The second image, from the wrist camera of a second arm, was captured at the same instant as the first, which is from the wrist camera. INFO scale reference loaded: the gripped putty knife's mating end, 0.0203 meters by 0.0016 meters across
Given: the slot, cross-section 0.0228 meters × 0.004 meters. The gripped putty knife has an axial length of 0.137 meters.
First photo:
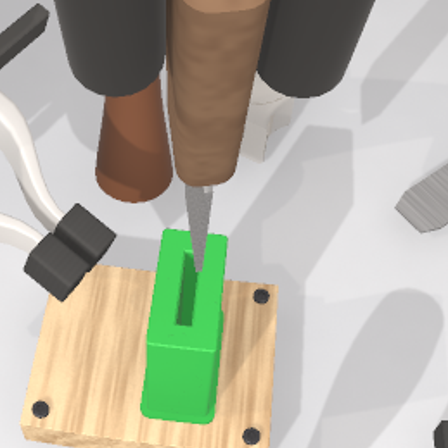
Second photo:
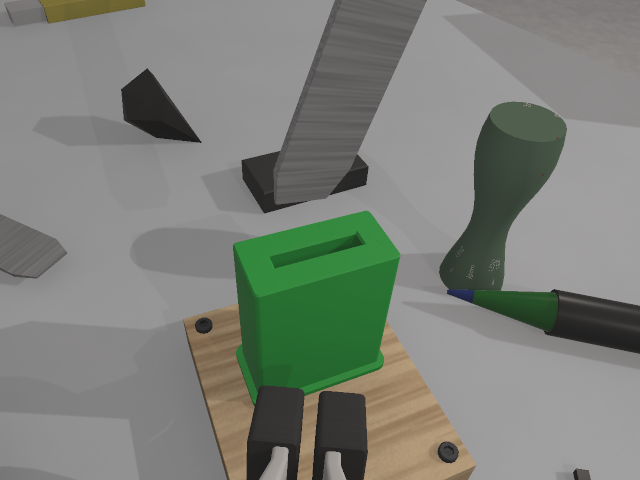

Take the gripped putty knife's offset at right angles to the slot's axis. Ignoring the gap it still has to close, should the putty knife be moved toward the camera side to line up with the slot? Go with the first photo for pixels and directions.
Yes
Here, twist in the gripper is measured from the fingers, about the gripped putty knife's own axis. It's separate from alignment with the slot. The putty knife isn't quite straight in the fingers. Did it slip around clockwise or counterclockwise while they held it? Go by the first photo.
It slipped around counterclockwise, 7 degrees.
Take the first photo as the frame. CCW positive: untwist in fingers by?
-7°
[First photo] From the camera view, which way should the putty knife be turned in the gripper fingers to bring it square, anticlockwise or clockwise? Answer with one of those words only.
clockwise
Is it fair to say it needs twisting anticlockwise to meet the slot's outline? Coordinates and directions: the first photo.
No
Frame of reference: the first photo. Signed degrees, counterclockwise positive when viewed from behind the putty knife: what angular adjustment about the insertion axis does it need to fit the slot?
-14
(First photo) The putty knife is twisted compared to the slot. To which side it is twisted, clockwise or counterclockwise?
Counterclockwise
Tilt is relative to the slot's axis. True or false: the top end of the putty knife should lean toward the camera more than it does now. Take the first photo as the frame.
False
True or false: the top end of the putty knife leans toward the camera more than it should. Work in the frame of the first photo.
True
